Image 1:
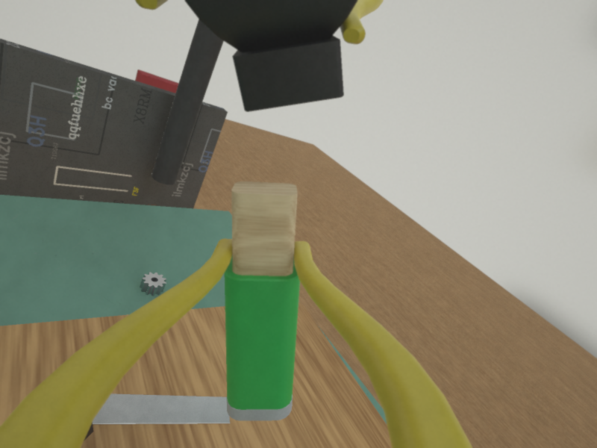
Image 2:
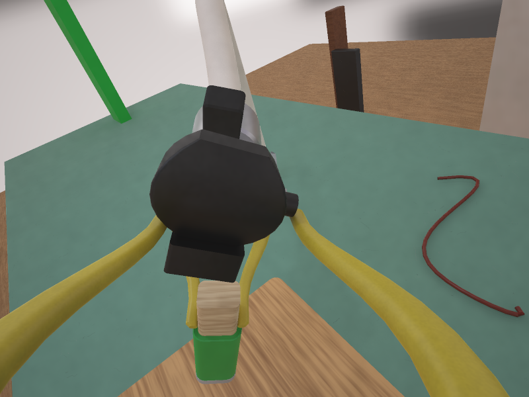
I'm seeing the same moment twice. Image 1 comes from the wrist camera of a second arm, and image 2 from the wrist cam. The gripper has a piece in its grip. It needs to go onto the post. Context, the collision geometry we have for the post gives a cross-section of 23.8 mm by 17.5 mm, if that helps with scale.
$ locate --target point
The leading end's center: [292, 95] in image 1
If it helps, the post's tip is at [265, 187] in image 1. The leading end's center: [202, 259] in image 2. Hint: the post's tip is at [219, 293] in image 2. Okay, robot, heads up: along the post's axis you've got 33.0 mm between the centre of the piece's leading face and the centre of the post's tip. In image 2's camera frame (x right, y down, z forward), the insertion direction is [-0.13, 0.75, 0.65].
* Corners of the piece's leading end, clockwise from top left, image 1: [249, 94], [333, 81], [345, 97], [244, 112]
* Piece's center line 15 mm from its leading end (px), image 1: [285, 47]
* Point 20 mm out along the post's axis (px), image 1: [266, 133]
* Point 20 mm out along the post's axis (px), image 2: [219, 272]
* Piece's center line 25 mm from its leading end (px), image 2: [214, 217]
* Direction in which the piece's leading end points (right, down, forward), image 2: [-0.31, 0.84, 0.44]
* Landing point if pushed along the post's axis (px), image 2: [203, 296]
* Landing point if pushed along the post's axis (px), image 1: [288, 188]

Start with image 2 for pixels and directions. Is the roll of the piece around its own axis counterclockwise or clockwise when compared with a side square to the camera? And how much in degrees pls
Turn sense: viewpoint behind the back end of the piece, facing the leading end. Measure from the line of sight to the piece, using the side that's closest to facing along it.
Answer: 6.7 deg counterclockwise

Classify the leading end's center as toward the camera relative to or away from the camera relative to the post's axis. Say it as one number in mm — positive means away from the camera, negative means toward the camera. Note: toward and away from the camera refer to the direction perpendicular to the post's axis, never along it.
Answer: -0.8

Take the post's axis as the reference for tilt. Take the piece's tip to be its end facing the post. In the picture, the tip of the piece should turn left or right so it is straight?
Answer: right

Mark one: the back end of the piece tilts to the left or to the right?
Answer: right

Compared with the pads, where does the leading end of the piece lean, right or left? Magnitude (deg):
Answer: 16.1 deg left

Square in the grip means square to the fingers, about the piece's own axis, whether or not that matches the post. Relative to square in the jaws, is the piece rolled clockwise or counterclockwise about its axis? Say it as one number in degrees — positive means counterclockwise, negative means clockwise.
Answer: 2.3

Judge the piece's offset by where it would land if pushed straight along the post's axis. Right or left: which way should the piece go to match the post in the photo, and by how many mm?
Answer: Right, 8.7 mm

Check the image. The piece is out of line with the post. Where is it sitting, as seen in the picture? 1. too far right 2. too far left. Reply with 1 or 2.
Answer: 2

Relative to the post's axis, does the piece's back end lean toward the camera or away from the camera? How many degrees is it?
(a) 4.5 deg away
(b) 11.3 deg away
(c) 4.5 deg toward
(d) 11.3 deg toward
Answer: b
